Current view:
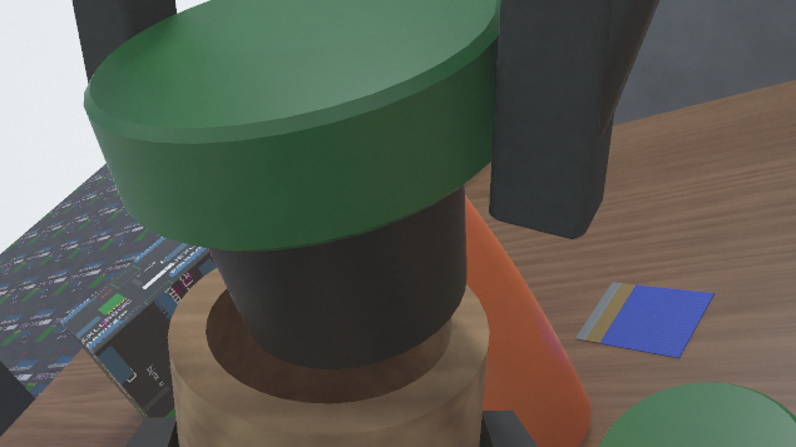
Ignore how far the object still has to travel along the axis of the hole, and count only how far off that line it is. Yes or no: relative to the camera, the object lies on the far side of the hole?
No

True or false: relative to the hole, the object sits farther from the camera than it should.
False

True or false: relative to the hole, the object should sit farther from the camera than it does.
True

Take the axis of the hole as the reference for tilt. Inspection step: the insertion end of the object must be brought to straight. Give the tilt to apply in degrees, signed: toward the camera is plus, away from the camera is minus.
6°

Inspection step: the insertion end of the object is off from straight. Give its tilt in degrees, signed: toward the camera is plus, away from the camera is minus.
-6°

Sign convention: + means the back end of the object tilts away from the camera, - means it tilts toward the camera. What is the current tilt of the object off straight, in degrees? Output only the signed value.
-6

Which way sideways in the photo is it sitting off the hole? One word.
right

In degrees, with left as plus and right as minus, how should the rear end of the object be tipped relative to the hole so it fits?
-11°

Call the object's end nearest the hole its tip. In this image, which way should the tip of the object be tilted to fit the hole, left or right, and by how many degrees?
Left, 11 degrees
